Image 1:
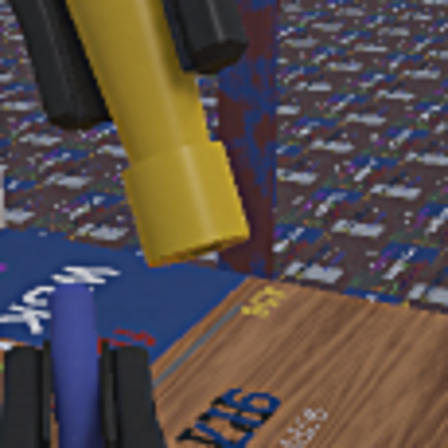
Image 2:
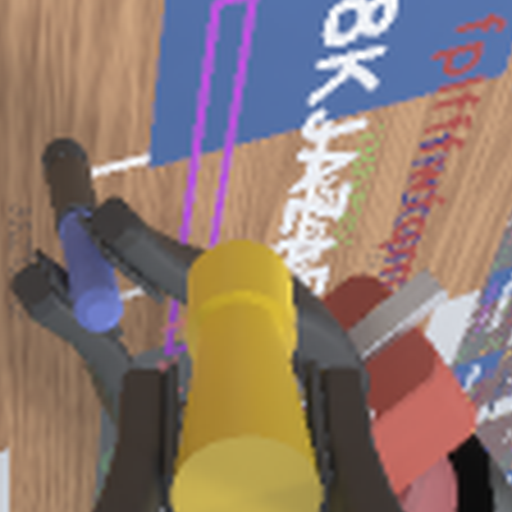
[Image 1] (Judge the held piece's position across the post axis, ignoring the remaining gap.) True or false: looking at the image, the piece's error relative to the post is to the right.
True

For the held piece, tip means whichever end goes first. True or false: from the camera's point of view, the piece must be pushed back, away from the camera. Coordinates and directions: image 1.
True

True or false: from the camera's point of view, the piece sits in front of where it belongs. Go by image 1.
True

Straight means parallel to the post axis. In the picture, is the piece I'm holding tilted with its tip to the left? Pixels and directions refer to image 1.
No
